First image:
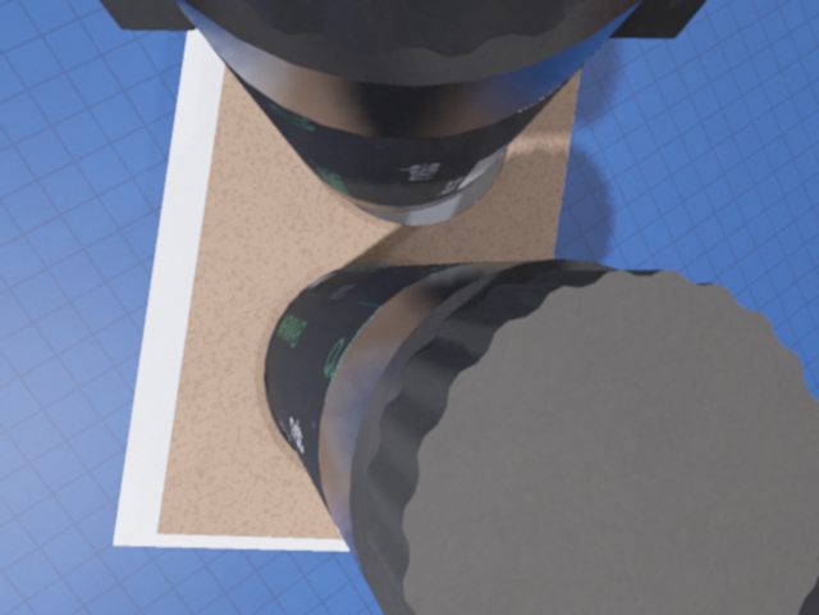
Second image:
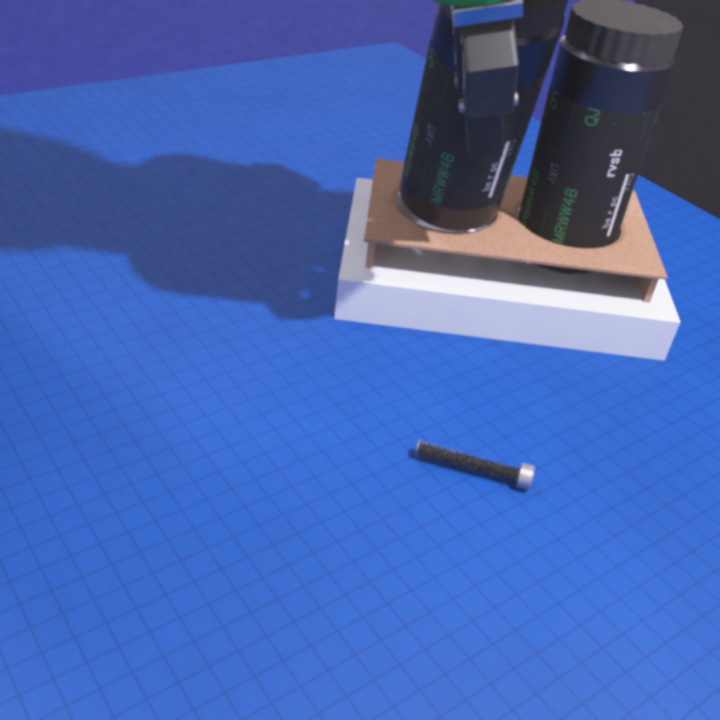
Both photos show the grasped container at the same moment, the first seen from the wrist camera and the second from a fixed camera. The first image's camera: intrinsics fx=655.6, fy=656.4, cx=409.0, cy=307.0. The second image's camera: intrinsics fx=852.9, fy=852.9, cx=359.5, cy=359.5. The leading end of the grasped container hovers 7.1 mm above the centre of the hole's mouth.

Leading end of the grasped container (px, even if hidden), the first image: [397, 101]
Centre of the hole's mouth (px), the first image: [413, 114]
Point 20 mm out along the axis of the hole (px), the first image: [444, 90]
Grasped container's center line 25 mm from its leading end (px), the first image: [399, 64]
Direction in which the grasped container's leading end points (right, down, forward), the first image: [-0.03, -0.05, 1.00]
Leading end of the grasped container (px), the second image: [449, 196]
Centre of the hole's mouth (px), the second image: [446, 204]
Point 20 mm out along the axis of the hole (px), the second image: [453, 165]
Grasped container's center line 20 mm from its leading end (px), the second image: [458, 163]
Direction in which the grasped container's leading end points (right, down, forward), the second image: [-0.12, 0.58, 0.81]
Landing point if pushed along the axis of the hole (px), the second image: [446, 209]
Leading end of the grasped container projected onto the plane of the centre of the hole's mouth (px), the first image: [388, 109]
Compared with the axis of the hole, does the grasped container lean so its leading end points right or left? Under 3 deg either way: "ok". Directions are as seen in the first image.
Right
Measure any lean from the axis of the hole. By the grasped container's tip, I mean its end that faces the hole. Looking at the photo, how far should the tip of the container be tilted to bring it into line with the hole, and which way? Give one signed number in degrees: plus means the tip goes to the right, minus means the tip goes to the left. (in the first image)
-16°
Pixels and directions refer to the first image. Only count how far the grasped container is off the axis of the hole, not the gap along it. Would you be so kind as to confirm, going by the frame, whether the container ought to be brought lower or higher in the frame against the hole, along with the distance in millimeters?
Lower, 0.7 mm
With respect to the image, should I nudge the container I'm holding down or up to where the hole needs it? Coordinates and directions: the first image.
down
